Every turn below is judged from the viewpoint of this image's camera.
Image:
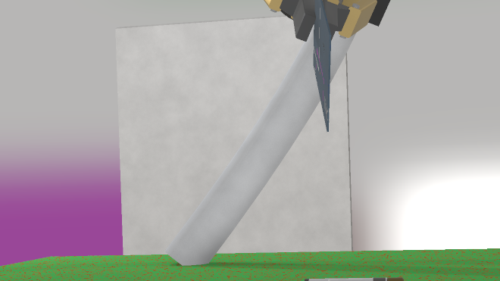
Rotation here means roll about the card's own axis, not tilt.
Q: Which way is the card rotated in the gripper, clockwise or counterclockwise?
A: counterclockwise
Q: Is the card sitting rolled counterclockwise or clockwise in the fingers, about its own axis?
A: counterclockwise
